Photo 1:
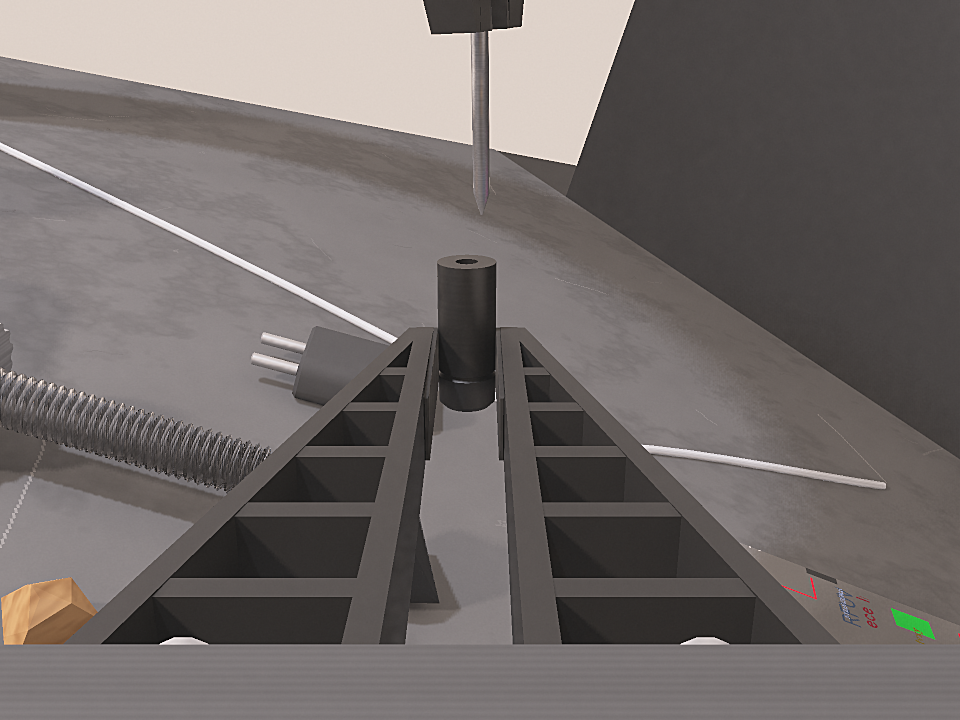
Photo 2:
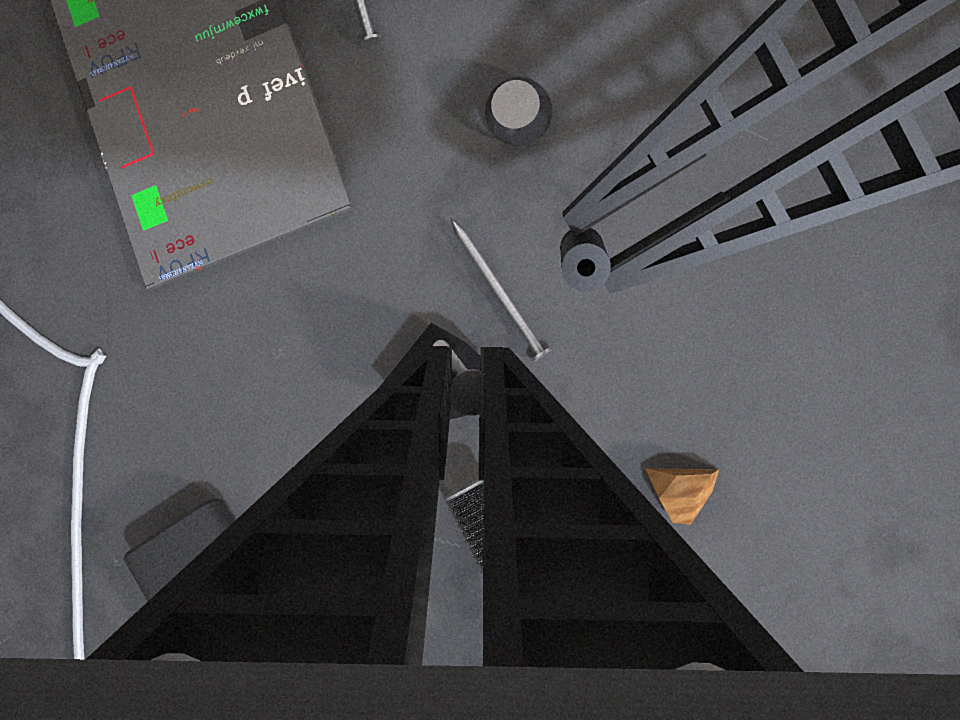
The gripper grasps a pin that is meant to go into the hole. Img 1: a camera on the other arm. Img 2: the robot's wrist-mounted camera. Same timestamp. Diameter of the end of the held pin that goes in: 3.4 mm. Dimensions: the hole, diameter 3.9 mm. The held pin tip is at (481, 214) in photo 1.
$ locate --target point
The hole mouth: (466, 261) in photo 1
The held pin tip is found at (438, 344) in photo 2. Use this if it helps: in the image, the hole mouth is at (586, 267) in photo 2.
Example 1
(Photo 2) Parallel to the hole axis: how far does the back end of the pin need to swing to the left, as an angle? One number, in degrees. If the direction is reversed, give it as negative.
+12
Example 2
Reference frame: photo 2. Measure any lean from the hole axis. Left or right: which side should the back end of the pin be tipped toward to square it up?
Left
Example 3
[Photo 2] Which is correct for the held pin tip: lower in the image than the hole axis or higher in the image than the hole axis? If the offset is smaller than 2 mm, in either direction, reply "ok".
lower
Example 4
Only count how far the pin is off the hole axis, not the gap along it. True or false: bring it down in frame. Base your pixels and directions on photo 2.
False
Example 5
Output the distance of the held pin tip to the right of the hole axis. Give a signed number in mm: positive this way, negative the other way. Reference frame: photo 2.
-31.6
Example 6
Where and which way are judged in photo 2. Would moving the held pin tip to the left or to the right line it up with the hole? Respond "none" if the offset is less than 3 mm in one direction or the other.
right
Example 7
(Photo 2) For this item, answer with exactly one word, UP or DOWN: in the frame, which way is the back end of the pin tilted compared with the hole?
UP
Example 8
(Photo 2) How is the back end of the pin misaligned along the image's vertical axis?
Tilted up
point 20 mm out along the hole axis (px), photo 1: (466, 144)
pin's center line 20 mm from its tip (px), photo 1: (480, 121)
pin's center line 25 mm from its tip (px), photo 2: (451, 363)
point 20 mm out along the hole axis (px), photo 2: (590, 287)
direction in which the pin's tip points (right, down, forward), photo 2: [-0.14, -0.16, 0.98]
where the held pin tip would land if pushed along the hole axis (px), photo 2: (438, 342)
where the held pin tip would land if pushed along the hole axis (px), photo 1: (481, 220)
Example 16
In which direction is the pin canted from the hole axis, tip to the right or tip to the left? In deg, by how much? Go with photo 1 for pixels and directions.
1° right
